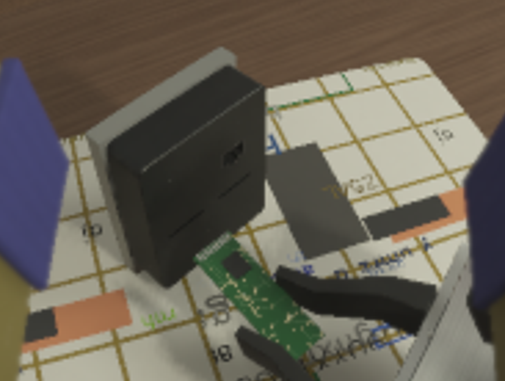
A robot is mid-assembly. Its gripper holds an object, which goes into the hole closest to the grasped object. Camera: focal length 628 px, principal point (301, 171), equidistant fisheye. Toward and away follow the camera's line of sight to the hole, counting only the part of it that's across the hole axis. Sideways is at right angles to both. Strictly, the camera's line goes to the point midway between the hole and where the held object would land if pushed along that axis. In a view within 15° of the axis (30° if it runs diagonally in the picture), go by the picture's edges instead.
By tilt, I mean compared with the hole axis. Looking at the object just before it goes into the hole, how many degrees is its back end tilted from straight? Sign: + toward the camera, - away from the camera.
-5°
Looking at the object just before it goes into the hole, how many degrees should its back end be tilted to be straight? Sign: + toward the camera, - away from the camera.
+5°
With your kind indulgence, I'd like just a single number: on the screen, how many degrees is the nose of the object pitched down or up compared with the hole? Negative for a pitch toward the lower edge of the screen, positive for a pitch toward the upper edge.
+8°
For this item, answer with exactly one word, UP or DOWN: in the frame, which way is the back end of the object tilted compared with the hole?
DOWN
